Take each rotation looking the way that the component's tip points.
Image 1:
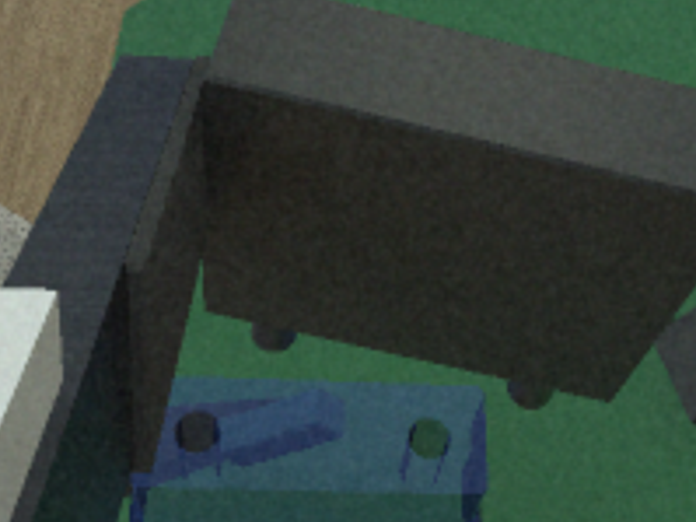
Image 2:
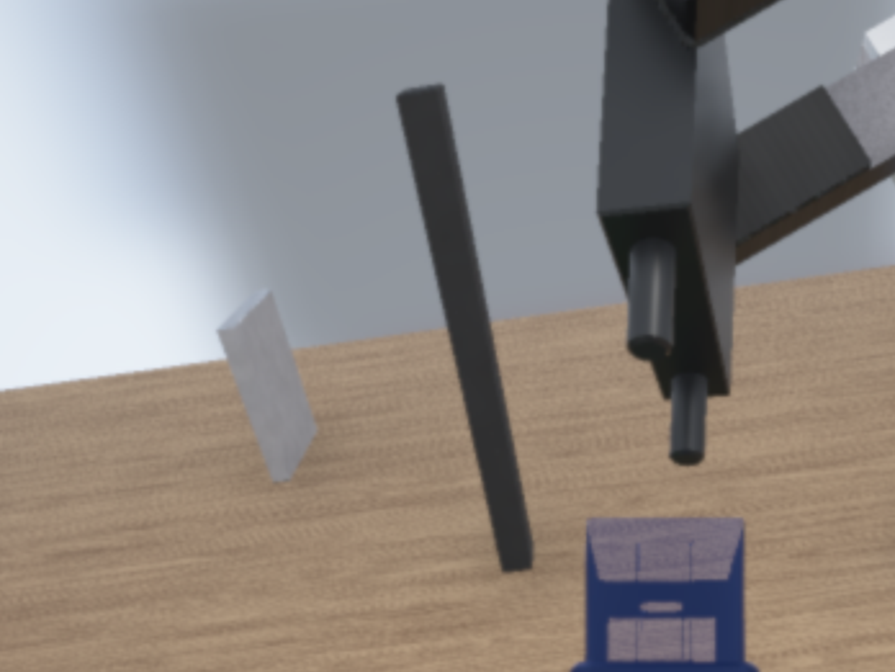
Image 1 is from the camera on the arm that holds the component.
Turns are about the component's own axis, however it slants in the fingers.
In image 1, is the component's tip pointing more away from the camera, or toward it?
away
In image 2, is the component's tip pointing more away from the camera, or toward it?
toward
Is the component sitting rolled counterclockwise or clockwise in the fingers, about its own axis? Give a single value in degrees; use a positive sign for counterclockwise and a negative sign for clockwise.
-11
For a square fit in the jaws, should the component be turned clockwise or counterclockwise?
counterclockwise
